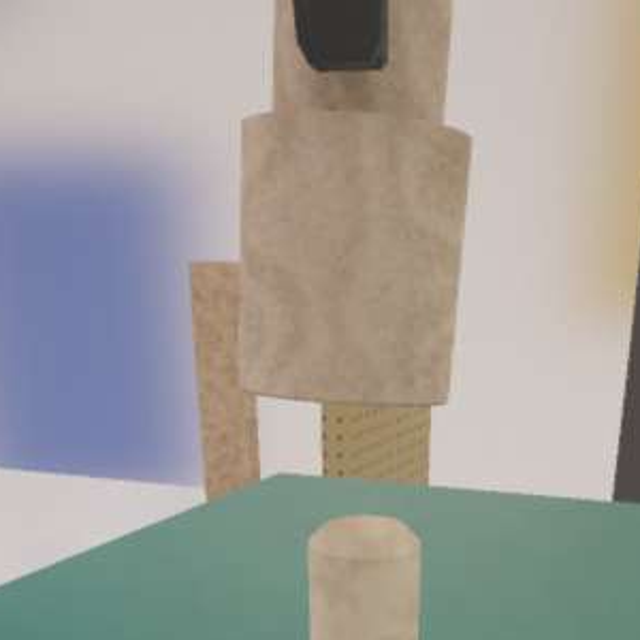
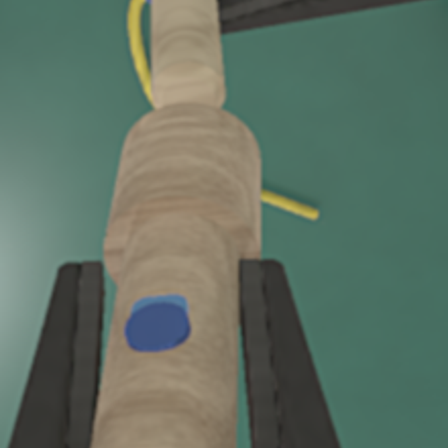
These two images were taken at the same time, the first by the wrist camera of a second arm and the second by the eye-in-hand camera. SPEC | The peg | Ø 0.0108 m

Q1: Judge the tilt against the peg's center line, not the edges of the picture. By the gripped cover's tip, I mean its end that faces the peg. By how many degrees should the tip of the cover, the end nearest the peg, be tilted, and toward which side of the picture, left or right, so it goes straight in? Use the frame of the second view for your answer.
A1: 4.7° to the left
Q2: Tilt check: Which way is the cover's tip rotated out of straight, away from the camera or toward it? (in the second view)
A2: The tip is rotated 2.9° away from the camera.
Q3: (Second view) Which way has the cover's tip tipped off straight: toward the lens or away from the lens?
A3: Away from the lens, by 2.9°.
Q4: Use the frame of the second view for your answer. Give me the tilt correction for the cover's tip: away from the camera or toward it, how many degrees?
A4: Toward the camera, 2.9°
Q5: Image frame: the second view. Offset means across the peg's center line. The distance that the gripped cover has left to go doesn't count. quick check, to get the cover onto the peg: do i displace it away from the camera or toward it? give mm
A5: toward the camera, 1.8 mm
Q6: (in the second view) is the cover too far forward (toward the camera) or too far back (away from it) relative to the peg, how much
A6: too far back, 1.8 mm
